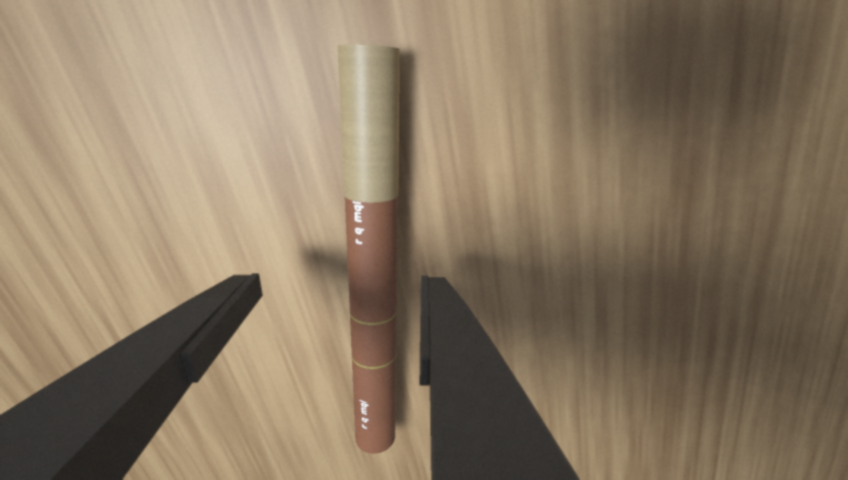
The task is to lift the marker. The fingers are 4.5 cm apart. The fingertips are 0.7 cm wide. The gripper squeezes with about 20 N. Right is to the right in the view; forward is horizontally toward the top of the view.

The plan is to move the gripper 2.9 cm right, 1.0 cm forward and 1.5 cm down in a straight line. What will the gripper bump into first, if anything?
The marker
